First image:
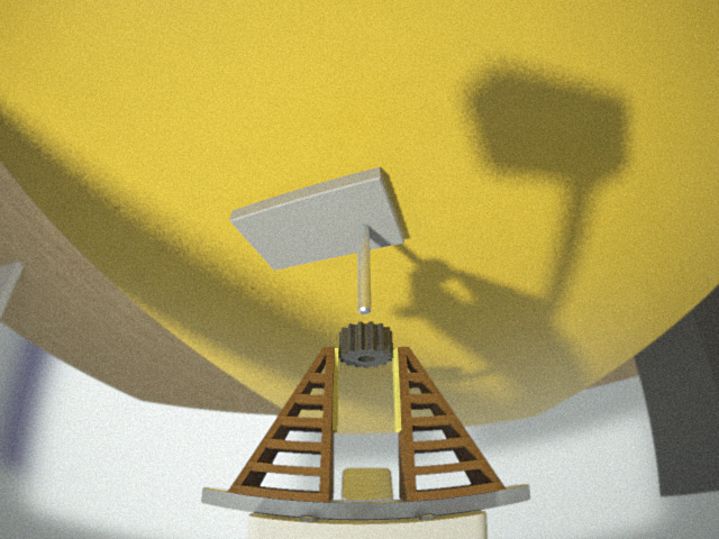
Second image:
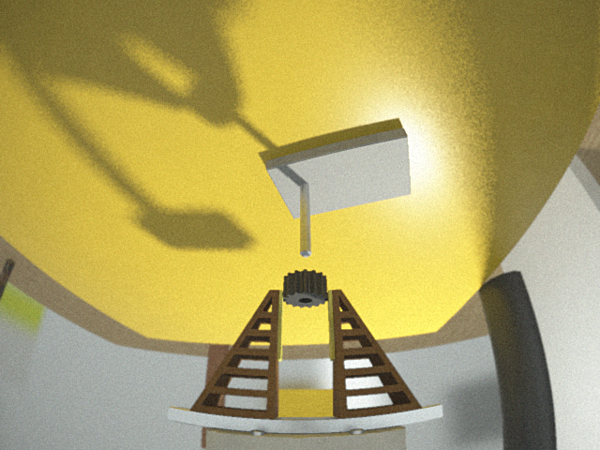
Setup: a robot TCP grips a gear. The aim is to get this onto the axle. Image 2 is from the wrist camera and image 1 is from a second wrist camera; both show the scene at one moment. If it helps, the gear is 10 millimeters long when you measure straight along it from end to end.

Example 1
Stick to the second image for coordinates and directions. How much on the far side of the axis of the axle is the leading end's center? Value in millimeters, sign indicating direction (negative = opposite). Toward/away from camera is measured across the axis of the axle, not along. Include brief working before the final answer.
The second image: leading end at [305, 279], axle at [305, 255]
The first image: leading end at [365, 333], axle at [364, 312]
Let g be the gap along the axis, d the offset away from the second image's camera, and s the offset to the right in the second image
s ≈ -0.4 mm
In the second image it looks 10.8 mm out along the axis: 0.85 g + 0.52 d = 10.8
In the first image it looks 7.8 mm out along the axis: 0.89 g - 0.47 d = 7.8
Solving: g = 10.6 mm, d = 3.5 mm
Final answer: +3.5

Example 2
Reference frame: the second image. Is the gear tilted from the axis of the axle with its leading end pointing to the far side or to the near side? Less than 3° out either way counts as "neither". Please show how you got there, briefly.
Leading end at [305, 279]
10 mm back along its center line: [305, 299]
If it were straight, that would be at [305, 299]
The difference has a component of 0.2 px to the far side
At about 0.86 px/mm, that's 0.2 / 0.86 = 0.2 mm
Its back end leans asin(0.2 / 10) = 1° that way, so its leading end points to the near side
Final answer: neither

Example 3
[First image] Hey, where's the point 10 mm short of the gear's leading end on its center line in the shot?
[366, 357]

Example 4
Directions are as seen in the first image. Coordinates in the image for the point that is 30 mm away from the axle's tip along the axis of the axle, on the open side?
[365, 385]

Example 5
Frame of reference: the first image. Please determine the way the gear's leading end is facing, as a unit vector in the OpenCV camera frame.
[0.00, -0.81, 0.59]

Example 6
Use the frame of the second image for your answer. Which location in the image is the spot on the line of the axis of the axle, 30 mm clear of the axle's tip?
[306, 317]

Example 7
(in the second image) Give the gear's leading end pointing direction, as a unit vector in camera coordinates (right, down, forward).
[0.00, -0.81, 0.59]

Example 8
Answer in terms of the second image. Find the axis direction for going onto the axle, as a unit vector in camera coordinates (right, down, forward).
[0.00, -0.80, 0.60]

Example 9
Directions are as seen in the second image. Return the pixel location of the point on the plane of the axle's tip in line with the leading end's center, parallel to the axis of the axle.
[304, 259]

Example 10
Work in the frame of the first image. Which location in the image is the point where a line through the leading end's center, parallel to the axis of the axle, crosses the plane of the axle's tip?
[365, 308]

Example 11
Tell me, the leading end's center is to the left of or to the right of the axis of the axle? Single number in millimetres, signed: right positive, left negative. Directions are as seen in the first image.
+0.4
